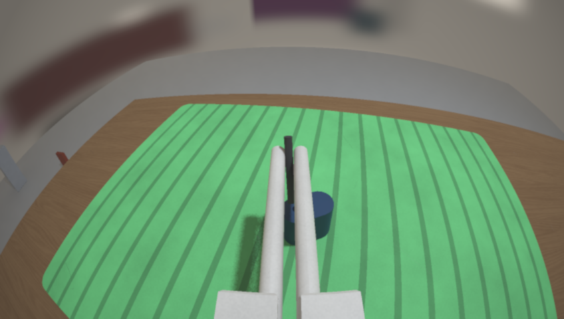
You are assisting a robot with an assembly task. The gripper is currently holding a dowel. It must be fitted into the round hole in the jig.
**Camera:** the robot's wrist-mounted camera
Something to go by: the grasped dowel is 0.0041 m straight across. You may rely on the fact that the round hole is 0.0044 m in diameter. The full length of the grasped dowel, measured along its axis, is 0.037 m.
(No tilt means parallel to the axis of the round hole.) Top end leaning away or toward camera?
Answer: away

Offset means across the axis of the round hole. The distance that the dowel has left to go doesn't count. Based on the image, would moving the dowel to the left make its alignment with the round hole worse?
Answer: Yes

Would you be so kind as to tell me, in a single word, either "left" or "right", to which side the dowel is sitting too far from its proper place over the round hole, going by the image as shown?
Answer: left
